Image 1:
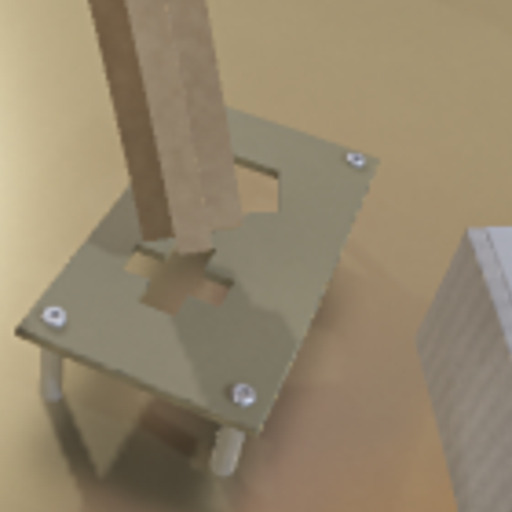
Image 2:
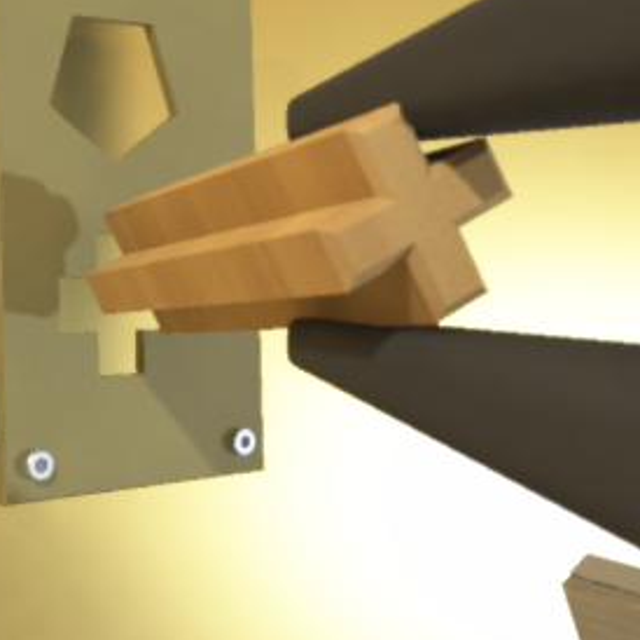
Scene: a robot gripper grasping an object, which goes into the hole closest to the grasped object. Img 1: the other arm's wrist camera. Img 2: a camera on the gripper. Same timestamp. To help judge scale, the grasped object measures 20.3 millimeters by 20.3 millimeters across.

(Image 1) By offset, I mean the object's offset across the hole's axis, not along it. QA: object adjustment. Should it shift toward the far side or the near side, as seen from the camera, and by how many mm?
Near side, 5.5 mm
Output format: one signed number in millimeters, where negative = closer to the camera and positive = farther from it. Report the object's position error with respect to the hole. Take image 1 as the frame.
5.5
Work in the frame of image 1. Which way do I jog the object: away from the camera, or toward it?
toward
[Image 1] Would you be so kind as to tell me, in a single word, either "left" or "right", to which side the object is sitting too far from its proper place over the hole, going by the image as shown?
right
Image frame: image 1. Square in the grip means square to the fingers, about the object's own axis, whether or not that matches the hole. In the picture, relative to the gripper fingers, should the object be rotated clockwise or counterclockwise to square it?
It should be rotated clockwise.
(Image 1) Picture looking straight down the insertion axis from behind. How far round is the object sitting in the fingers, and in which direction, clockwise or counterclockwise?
26° counterclockwise
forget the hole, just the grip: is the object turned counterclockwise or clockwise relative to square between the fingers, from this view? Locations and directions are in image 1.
counterclockwise
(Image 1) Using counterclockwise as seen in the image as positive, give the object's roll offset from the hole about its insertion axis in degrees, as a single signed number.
26
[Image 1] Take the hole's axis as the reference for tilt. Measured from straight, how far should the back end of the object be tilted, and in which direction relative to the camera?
7°, toward the camera
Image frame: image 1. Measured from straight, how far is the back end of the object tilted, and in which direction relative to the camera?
7°, away from the camera
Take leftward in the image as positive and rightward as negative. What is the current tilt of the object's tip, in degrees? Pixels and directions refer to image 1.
-17°
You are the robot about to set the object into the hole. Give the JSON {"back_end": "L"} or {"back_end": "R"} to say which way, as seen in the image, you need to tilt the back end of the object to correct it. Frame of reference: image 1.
{"back_end": "R"}
